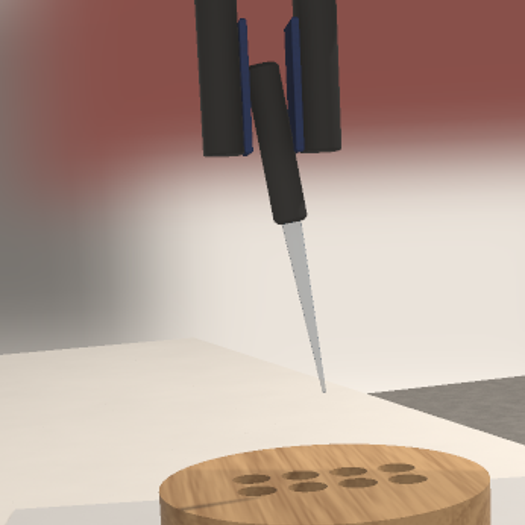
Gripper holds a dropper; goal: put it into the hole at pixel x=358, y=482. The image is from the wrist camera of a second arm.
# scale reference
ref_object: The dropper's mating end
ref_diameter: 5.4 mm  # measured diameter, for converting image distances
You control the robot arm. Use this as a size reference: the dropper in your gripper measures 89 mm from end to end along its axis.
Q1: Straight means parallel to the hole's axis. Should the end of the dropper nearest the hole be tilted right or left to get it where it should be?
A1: left
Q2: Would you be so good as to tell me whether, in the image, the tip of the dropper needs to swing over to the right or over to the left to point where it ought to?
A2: It needs to swing 8° over to the left.
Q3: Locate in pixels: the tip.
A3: (324, 392)
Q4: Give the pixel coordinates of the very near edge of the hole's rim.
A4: (358, 487)
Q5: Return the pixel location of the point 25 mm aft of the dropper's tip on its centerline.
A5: (307, 303)
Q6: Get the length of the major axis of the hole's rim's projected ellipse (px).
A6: 40 px
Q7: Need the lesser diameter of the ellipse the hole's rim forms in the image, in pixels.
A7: 10 px
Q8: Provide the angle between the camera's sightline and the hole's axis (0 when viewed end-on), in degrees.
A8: 76°
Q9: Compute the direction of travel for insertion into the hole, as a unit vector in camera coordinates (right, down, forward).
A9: [0.04, 0.98, 0.18]
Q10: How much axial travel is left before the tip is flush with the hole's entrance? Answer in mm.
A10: 26 mm
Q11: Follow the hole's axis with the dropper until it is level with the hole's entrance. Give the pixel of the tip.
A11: (328, 485)
